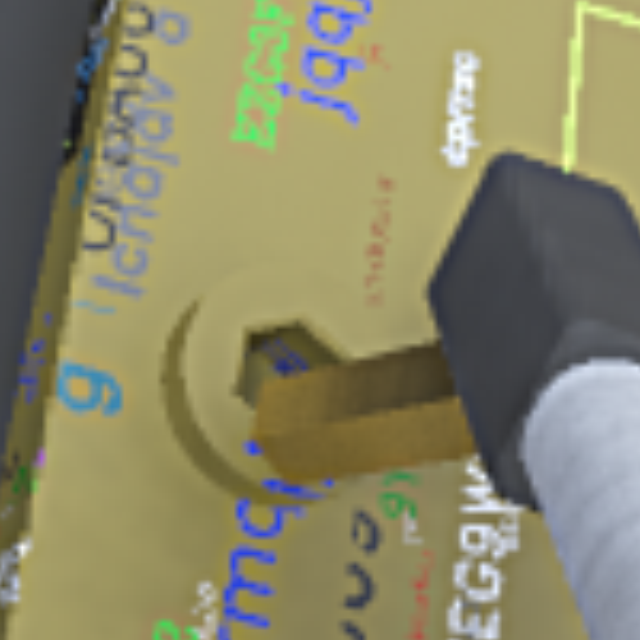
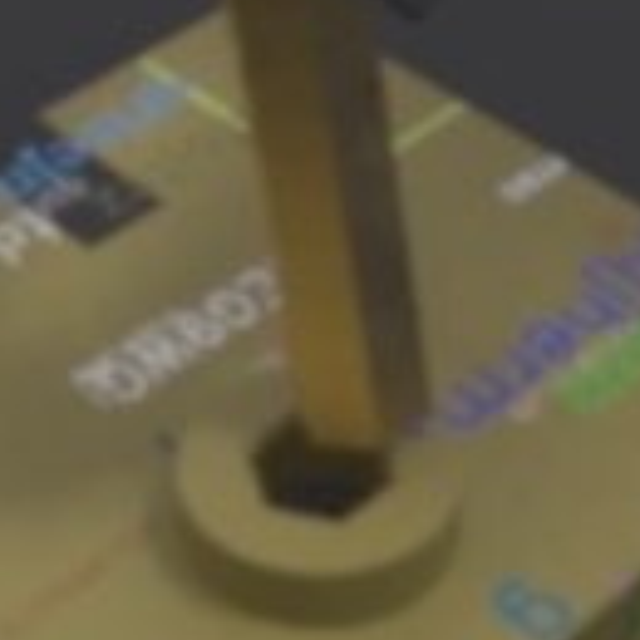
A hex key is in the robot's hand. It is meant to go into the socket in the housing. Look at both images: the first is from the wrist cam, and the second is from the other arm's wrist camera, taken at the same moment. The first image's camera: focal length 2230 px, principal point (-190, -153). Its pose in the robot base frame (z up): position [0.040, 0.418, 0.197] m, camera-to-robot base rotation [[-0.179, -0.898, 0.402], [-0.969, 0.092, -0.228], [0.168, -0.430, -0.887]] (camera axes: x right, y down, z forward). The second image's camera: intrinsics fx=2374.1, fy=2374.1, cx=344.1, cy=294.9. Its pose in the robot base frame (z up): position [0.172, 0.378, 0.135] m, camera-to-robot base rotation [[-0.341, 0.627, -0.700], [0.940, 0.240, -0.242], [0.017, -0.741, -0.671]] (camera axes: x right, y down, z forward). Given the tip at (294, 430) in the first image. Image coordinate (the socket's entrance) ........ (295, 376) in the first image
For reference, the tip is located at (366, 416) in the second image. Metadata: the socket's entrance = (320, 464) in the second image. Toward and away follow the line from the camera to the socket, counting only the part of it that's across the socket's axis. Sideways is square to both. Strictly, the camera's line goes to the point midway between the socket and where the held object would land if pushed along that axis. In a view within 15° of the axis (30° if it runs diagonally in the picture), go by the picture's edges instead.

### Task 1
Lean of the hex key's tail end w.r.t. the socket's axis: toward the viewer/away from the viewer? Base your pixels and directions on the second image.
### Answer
Away

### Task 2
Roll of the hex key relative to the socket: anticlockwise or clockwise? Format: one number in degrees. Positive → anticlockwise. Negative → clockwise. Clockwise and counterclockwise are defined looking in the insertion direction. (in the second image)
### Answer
-3

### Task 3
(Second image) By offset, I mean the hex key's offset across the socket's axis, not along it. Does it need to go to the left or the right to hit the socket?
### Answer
left

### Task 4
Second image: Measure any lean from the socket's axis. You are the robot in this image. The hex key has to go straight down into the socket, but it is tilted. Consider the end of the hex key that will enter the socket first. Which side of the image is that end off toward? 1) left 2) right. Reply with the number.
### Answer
2

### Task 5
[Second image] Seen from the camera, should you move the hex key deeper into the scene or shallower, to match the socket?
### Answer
Shallower

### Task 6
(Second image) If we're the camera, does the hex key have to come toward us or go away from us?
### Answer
toward us
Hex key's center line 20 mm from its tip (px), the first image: (448, 399)
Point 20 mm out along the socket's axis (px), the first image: (390, 318)
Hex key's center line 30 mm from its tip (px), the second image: (300, 20)
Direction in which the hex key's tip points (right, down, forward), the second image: [0.14, 0.84, 0.53]
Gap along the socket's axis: 1.0 mm
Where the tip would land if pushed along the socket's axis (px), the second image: (366, 427)
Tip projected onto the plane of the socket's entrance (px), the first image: (290, 432)
